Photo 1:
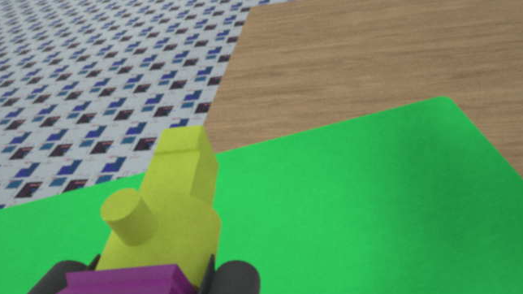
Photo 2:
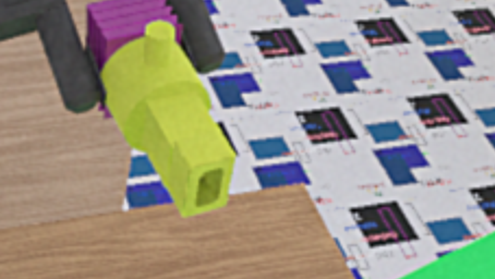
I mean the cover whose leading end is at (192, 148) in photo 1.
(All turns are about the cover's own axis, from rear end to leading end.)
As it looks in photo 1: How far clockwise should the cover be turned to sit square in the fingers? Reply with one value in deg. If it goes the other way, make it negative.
+7
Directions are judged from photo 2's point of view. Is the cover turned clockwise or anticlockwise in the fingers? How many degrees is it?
clockwise, 7°
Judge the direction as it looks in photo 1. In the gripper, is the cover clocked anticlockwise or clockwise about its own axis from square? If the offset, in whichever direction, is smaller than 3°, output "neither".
anticlockwise
